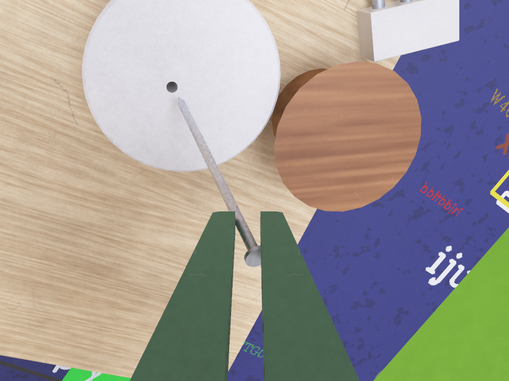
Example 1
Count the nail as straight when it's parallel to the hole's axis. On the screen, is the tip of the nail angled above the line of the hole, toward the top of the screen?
Yes
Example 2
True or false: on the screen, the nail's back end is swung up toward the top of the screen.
False
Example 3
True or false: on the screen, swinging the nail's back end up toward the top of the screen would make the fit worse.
False
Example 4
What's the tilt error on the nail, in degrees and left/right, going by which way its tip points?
7° left
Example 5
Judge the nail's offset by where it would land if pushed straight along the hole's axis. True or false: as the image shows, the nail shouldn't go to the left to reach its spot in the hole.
False
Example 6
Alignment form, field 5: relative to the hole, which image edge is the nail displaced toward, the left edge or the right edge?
Right edge
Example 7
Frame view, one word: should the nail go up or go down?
up
